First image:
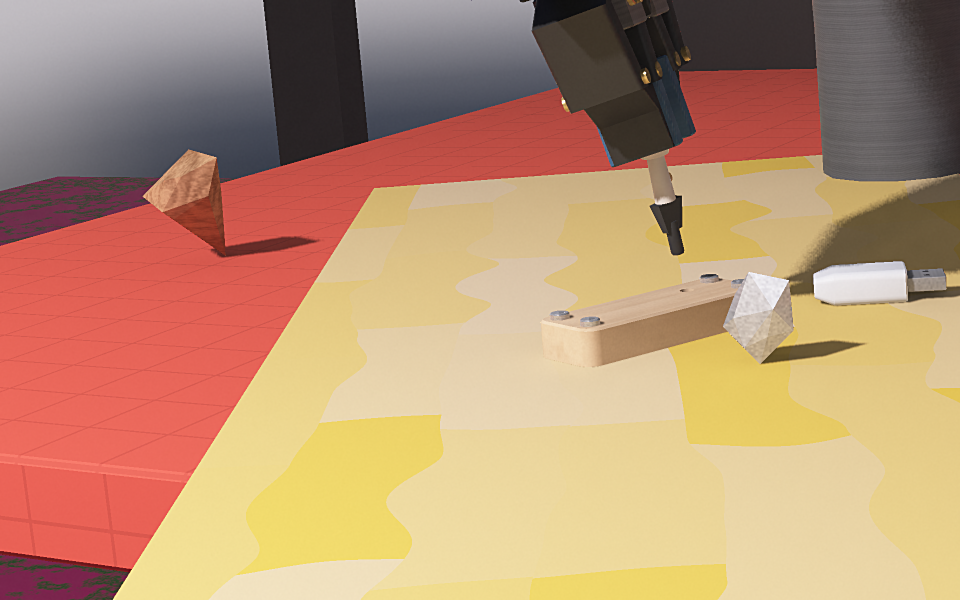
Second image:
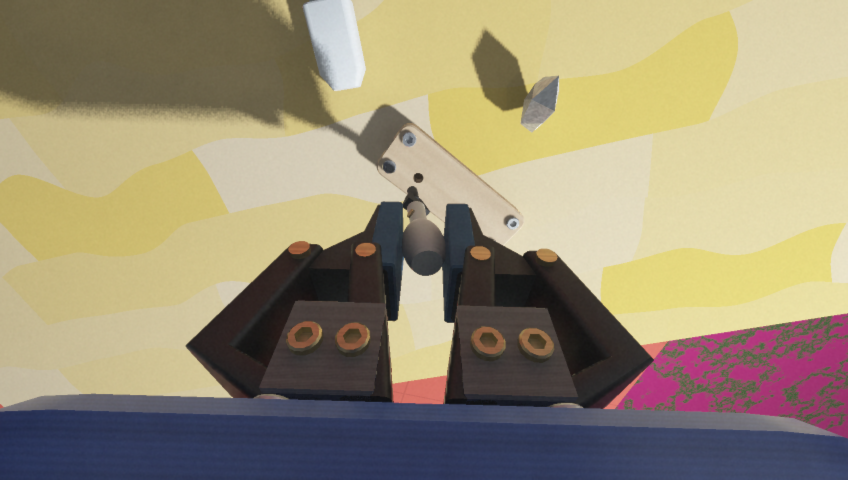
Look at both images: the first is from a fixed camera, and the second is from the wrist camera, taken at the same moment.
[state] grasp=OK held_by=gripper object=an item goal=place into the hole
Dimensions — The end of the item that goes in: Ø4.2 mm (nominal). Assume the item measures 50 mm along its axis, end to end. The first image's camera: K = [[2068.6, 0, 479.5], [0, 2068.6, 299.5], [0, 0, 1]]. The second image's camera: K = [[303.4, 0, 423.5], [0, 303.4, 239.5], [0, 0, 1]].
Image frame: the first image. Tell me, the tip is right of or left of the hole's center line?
left
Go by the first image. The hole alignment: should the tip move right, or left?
right
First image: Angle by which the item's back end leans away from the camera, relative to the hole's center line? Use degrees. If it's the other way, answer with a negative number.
-6
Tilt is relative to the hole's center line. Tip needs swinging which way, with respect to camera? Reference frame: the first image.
Toward the camera.
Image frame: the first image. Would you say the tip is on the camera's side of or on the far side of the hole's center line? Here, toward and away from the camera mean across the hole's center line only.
far side
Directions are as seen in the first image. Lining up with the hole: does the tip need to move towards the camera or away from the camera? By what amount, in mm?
2.6 mm towards
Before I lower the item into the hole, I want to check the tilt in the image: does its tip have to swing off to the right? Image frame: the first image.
No
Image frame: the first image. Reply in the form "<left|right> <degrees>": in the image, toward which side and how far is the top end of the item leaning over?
left 9
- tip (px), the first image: (678, 253)
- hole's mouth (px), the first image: (686, 290)
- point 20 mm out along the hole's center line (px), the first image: (682, 226)
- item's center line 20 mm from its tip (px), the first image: (663, 192)
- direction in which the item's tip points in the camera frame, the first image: [0.25, 0.93, 0.28]
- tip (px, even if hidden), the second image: (412, 190)
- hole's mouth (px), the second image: (418, 178)
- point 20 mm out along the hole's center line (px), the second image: (416, 190)
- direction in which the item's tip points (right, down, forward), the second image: [-0.11, -0.53, 0.84]
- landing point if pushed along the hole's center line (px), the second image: (413, 183)
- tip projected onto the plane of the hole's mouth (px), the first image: (680, 288)
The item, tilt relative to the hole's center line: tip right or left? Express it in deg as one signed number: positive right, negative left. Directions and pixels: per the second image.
-7
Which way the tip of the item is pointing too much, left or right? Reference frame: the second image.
It points too much to the left.
